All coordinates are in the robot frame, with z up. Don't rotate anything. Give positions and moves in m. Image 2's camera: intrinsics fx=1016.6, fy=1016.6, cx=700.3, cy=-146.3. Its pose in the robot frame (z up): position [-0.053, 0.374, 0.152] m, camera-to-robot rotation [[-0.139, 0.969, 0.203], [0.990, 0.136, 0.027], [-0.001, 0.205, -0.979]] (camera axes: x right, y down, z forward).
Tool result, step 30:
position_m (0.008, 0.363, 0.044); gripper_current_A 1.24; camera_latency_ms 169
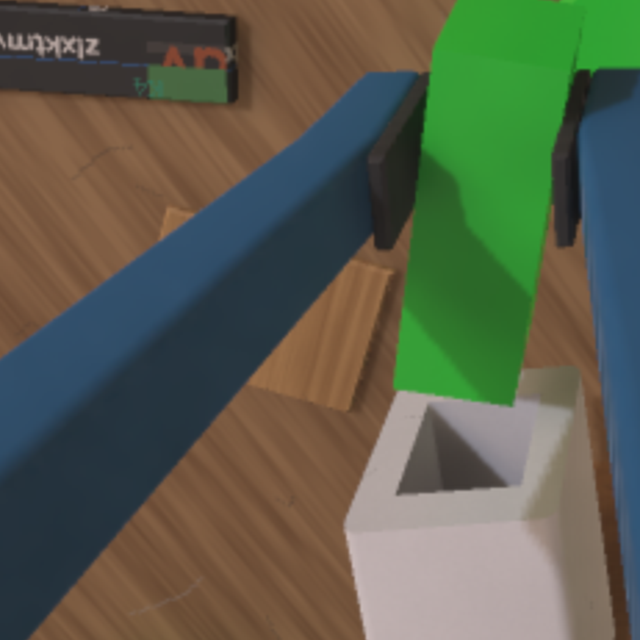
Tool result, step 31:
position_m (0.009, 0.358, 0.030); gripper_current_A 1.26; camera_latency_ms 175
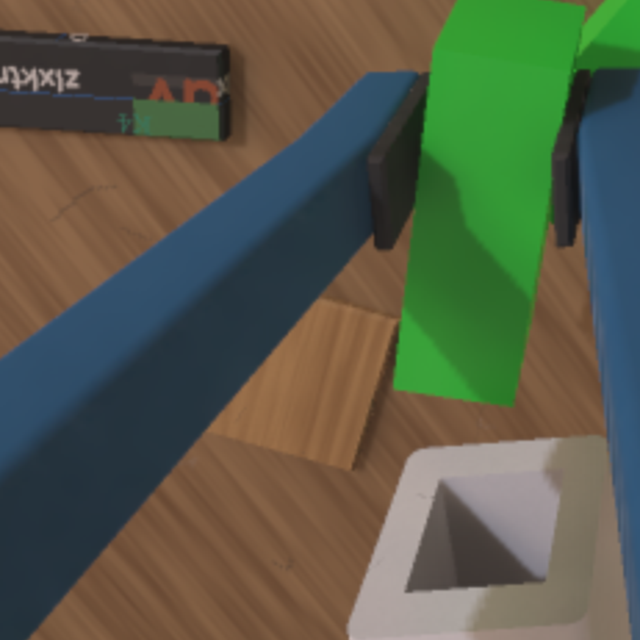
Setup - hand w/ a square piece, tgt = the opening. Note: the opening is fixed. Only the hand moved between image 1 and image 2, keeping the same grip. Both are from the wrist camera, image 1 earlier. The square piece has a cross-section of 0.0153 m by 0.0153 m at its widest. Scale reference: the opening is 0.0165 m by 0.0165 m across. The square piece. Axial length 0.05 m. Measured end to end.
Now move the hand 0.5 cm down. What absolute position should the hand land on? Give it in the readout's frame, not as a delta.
(0.009, 0.358, 0.025)
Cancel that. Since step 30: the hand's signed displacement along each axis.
(0.001, -0.005, -0.014)
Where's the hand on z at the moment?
0.030 m
